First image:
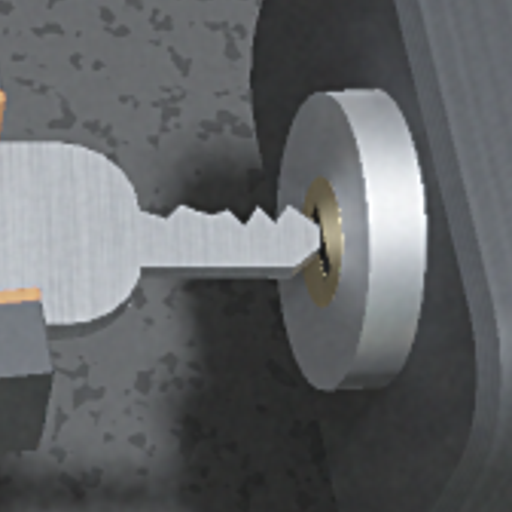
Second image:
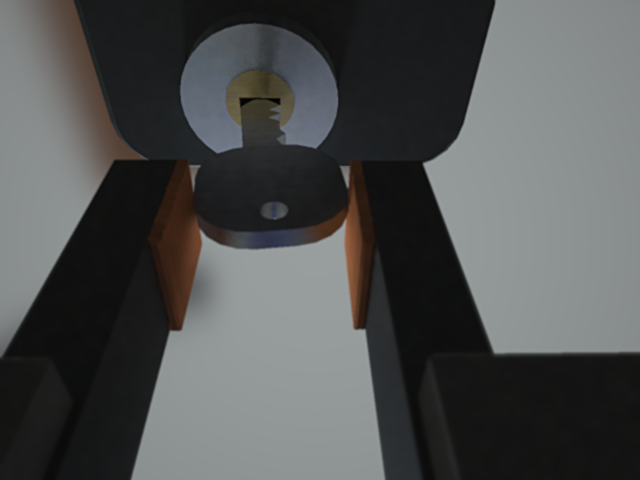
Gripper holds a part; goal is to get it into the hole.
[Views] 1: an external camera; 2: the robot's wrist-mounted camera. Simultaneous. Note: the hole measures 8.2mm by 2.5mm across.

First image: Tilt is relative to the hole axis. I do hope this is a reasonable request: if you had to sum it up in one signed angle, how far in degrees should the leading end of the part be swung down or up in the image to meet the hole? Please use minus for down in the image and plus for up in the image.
+3°
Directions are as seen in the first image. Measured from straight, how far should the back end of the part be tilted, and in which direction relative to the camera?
7°, toward the camera
